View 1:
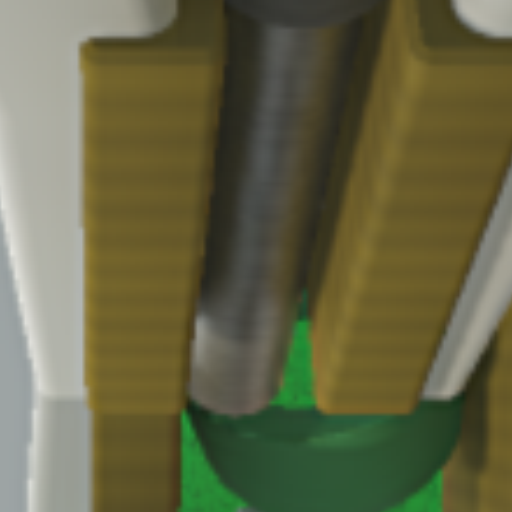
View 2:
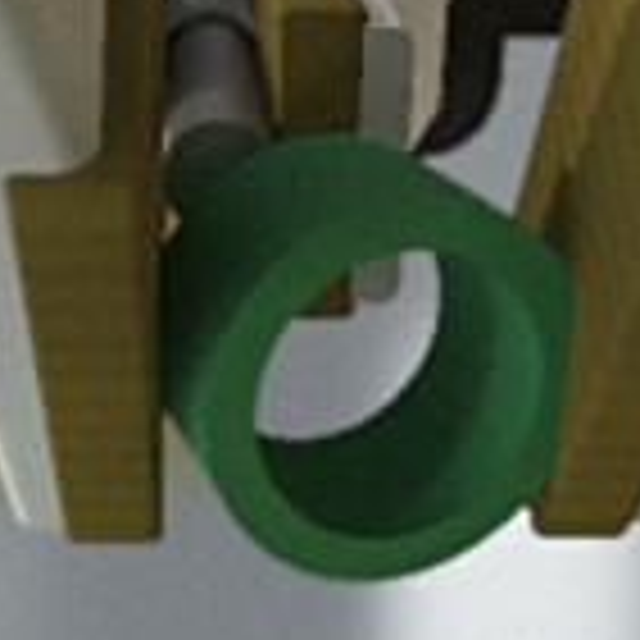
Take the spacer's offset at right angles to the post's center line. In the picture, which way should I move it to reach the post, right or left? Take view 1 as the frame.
left

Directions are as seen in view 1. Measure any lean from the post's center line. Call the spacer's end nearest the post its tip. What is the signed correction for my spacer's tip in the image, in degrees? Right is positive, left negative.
14°

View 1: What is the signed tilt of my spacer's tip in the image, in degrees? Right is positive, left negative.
-14°

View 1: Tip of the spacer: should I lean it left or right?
Right.

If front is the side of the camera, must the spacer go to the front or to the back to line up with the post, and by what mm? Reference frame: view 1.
To the front, 10.0 mm.

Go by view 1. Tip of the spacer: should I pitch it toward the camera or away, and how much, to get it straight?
Away, 3°

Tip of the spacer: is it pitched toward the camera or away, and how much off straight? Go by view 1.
Toward, 3°

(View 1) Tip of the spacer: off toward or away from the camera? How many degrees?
Toward, 3°
